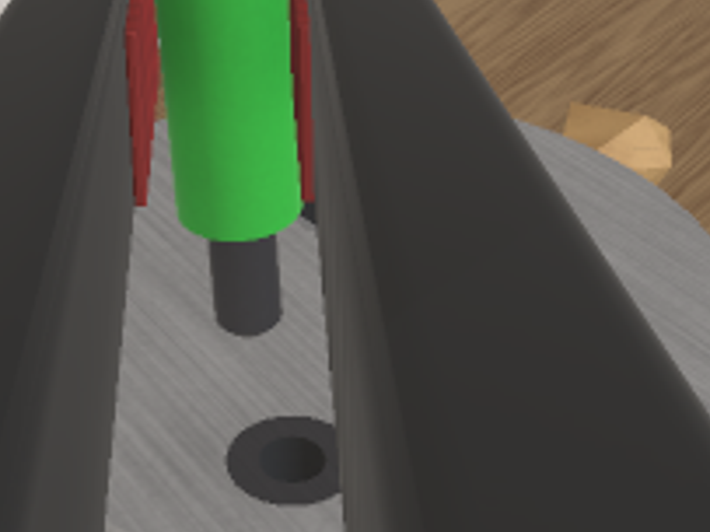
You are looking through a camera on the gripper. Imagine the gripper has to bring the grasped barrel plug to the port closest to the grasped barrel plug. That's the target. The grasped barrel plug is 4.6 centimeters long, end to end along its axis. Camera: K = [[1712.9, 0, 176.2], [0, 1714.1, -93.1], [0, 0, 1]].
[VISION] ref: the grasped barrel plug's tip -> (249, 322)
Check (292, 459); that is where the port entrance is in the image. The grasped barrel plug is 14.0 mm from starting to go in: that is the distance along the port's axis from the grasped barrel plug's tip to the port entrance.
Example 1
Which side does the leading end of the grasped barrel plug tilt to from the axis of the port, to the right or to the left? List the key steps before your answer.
Leading end at (249, 322)
20 mm back along its center line: (230, 104)
If it were straight, that would be at (241, 104)
The difference has a component of 10.9 px to the left
At about 13.09 px/mm, that's 10.9 / 13.09 = 0.8 mm
Its top leans asin(0.8 / 20) = 2° that way, so its leading end points to the right
So: Right
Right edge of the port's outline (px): (326, 458)
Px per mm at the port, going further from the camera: 8.1
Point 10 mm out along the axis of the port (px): (289, 361)
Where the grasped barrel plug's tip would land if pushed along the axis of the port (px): (254, 461)
